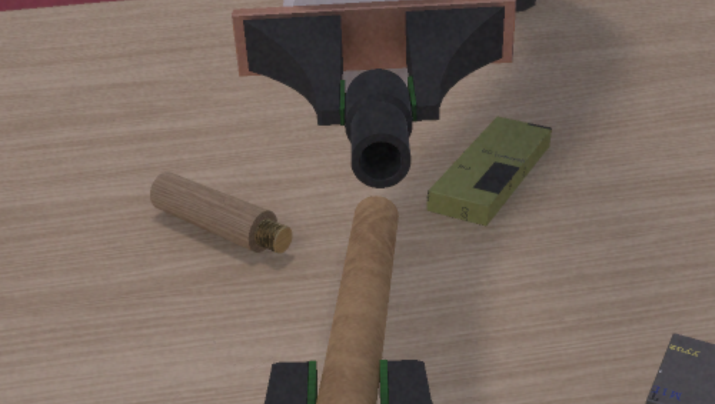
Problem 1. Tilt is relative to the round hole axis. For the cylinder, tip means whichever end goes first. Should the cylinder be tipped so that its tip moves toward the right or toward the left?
Its tip should move toward the left.
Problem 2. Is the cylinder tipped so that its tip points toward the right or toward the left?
Its tip points toward the right.
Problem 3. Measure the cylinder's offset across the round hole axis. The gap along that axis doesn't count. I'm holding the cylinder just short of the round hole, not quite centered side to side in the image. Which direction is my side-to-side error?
Leftward.
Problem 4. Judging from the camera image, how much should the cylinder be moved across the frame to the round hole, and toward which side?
2 mm toward the right
